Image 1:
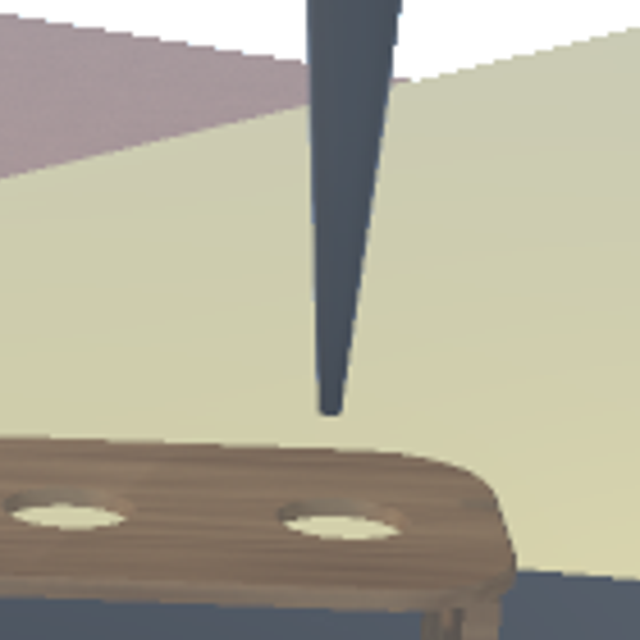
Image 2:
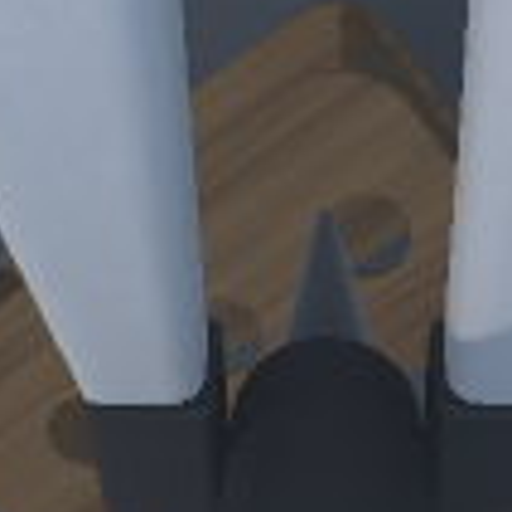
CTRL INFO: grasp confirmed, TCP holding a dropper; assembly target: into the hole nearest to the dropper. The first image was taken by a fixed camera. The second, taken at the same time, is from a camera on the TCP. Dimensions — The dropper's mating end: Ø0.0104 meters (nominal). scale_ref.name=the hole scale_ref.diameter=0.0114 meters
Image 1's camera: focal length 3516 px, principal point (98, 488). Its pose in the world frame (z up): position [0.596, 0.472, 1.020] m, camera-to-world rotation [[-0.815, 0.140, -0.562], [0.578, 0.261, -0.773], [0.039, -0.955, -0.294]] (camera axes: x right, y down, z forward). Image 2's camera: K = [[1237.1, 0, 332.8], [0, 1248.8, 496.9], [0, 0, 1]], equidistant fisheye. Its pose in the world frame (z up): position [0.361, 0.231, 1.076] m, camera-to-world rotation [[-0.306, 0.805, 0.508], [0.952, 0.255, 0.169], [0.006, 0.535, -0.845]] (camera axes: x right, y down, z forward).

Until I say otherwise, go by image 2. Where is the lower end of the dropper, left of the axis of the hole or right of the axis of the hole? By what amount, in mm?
Left, 4.9 mm

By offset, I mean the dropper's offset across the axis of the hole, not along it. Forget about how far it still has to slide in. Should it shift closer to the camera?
No

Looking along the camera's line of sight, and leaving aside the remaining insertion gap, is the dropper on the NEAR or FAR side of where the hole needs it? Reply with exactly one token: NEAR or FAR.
NEAR
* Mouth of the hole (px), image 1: (342, 518)
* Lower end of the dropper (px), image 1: (329, 412)
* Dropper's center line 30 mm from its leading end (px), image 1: (350, 70)
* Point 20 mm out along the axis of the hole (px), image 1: (356, 291)
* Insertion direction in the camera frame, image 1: [-0.04, 0.95, 0.29]
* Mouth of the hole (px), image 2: (367, 236)
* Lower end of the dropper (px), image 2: (325, 216)
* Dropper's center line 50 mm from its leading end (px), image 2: (325, 422)
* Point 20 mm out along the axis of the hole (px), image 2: (372, 299)
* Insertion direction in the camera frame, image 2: [-0.01, -0.53, 0.84]
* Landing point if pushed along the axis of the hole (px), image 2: (325, 197)
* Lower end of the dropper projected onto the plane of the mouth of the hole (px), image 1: (324, 492)
